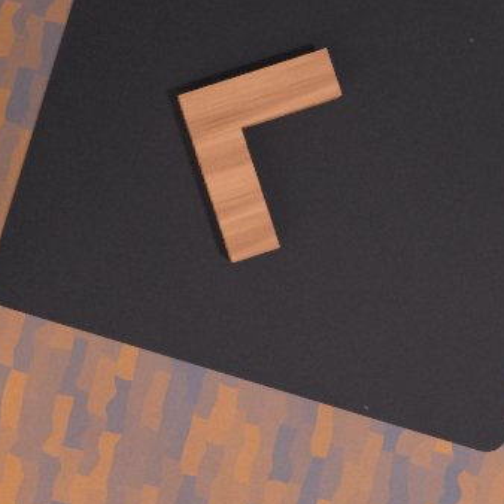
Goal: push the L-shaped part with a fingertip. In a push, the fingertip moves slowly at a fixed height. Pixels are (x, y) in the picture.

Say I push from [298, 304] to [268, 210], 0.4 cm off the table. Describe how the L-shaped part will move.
It slides along with almost no turn.
